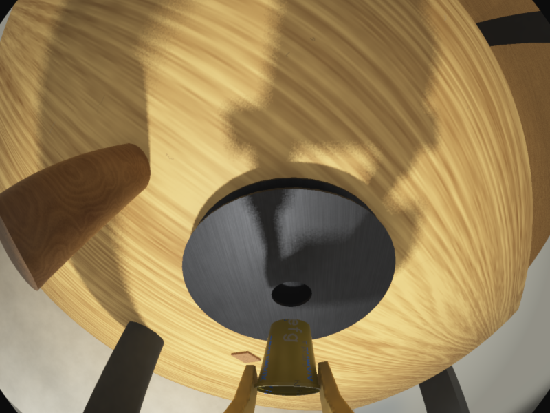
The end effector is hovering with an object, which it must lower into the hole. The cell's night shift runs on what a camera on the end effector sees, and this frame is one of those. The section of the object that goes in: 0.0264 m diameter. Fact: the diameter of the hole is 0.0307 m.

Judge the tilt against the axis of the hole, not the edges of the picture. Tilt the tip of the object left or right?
Left
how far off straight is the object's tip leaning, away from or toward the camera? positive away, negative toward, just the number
-3°
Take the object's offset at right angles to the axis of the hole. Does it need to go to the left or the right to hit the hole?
right
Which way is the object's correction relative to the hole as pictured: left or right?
Right
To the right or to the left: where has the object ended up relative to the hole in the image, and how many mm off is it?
To the left, 1.7 mm
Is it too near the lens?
No
